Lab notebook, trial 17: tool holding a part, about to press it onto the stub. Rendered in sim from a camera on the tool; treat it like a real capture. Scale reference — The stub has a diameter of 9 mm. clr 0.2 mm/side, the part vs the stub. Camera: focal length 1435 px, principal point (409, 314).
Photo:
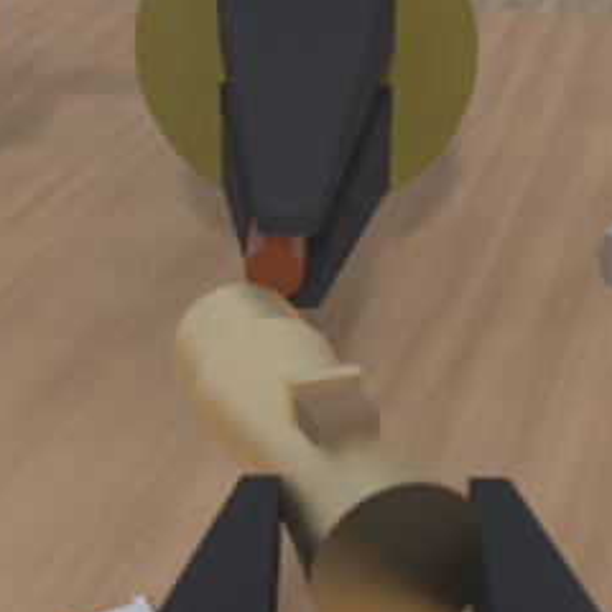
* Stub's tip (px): (273, 272)
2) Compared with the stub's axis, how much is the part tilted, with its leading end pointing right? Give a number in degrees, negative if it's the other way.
-19
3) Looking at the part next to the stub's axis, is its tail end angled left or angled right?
Right
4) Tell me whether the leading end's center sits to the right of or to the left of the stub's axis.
Left
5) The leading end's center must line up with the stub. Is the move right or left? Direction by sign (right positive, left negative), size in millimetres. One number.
3.8
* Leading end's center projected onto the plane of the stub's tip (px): (246, 289)
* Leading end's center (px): (237, 347)
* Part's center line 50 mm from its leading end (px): (356, 508)
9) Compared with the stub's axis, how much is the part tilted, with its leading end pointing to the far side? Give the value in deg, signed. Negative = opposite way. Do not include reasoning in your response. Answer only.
9
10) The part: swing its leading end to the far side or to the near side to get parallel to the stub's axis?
Near side
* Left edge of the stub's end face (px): (244, 268)
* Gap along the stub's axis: 18.2 mm
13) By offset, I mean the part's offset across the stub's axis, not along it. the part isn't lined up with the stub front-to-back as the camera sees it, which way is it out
back, away from the camera
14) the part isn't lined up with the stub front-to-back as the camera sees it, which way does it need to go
forward, toward the camera
